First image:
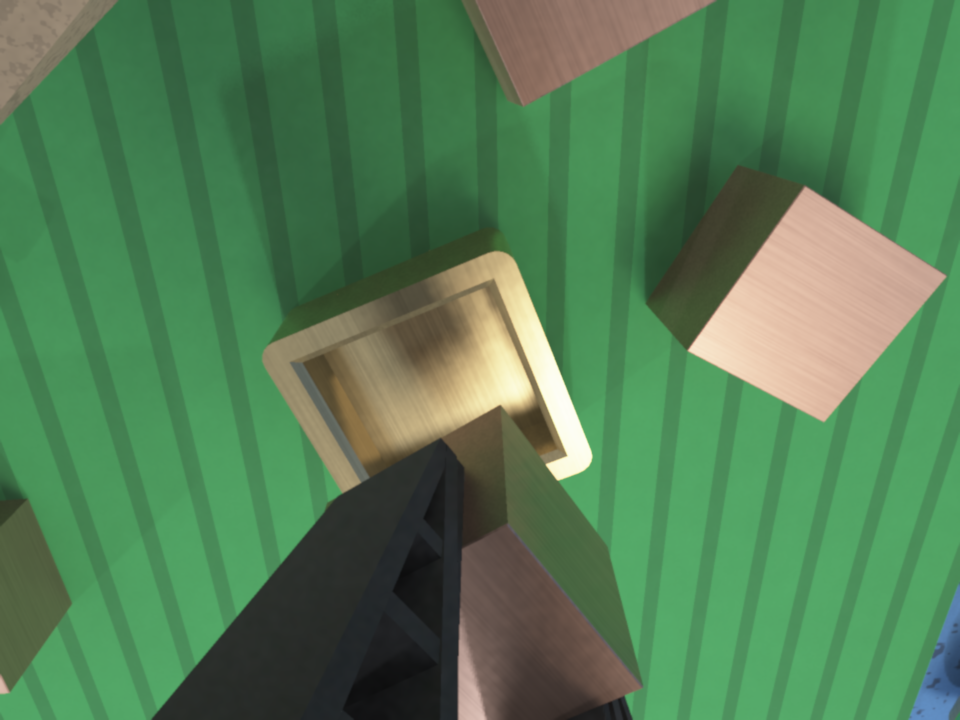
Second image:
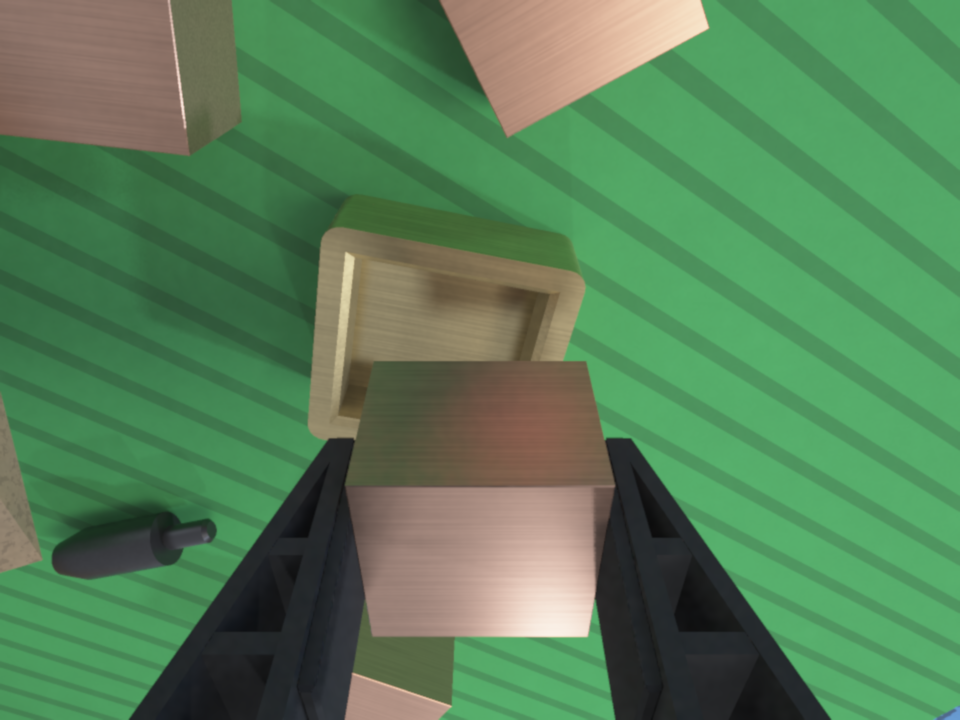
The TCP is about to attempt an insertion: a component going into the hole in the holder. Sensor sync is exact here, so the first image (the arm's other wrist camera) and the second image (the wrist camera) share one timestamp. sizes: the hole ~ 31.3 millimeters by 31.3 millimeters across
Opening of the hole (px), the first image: (435, 411)
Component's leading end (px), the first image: (470, 524)
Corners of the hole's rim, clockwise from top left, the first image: (300, 365), (489, 288), (558, 453), (389, 516)
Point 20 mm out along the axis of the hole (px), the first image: (433, 484)
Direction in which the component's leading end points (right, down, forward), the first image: [0.00, -0.45, 0.89]
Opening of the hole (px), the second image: (437, 362)
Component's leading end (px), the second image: (480, 438)
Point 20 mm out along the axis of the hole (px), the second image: (427, 437)
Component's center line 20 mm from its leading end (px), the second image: (480, 558)
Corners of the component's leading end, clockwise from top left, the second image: (373, 360), (586, 360), (568, 504), (391, 504)
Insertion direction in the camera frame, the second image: [0.01, -0.53, 0.85]
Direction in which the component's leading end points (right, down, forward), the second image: [0.00, -0.58, 0.81]
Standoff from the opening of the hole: 21 mm
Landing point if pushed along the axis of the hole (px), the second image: (480, 358)
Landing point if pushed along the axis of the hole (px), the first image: (465, 441)
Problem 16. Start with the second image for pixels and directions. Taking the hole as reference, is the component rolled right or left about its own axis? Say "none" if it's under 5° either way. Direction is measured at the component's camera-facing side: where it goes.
Left
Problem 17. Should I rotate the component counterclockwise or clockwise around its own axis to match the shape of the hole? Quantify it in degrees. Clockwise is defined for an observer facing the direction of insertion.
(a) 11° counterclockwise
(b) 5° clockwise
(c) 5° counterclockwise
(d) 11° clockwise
d
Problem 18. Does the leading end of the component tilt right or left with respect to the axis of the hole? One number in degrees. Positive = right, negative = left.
-1
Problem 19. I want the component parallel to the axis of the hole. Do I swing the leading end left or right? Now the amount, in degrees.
Right, 1°
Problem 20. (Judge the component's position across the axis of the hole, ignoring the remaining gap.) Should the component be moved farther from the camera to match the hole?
Yes
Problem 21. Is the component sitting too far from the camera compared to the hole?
No
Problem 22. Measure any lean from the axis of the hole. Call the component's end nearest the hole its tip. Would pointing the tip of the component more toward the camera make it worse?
Yes
